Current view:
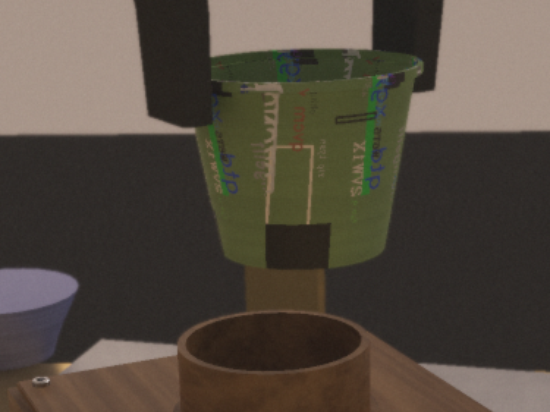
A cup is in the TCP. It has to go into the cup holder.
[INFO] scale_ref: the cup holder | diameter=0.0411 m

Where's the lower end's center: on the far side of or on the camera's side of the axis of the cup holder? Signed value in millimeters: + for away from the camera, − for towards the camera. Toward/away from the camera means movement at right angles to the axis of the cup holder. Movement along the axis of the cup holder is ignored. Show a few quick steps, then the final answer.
Lower end at [303, 247], cup holder at [273, 340]
Gap along the axis ≈ 23.0 mm
Pushed straight in, it lands at [305, 343]
Its miss has a component of 4.4 px towards the camera
Scale that way ≈ 1.43 px/mm
Offset = 4.4 / 1.43 = 3.1 mm
Final answer: -3.1

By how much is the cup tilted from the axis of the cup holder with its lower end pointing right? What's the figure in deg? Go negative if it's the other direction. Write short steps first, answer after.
Lower end at [303, 247]
30 mm back along its center line: [300, 113]
If it were straight, that would be at [300, 113]
The difference has a component of 0.1 px left
At about 4.6 px/mm, that's 0.1 / 4.6 = 0.0 mm
Its top leans asin(0.0 / 30) = 0° that way
Final answer: 0

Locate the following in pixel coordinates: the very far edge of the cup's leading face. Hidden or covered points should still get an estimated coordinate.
[301, 227]

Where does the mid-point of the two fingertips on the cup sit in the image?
[296, 102]

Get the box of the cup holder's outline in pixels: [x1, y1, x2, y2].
[185, 312, 361, 371]

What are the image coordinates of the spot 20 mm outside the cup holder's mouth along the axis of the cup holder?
[270, 257]

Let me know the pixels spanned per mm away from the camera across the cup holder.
1.4

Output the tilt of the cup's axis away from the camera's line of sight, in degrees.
75°

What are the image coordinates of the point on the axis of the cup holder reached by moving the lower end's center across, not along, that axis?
[270, 244]
